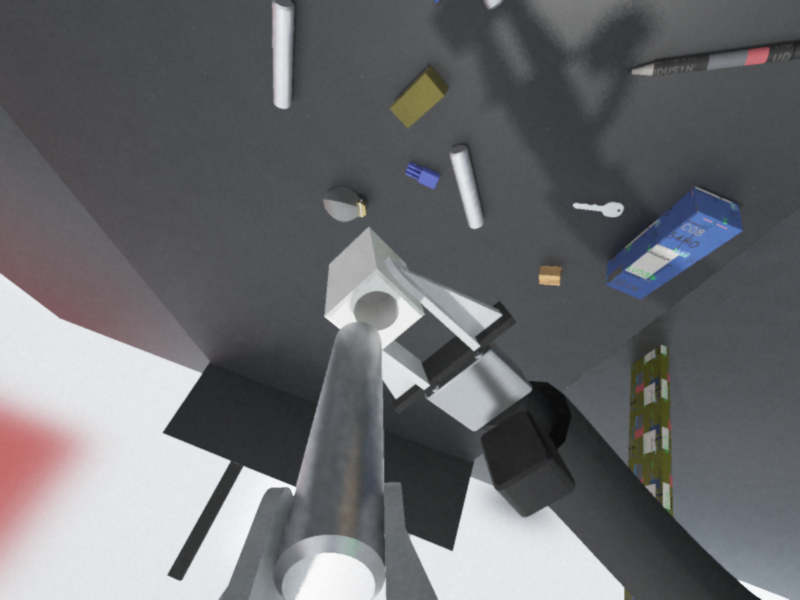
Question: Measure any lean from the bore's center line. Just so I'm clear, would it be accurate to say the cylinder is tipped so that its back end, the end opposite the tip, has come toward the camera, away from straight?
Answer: Yes

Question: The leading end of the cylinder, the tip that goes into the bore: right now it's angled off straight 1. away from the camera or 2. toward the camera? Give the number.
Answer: 1

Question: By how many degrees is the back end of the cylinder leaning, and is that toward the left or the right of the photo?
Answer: 4°, toward the left.

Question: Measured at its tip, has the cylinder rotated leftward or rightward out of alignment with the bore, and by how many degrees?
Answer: Rightward, 4°

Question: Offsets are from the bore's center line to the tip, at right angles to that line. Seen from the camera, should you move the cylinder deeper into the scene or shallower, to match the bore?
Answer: Shallower

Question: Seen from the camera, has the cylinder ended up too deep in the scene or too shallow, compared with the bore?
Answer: Too deep

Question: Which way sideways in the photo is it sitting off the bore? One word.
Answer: left

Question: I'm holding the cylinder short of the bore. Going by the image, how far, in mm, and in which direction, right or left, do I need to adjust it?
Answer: 9.6 mm, right
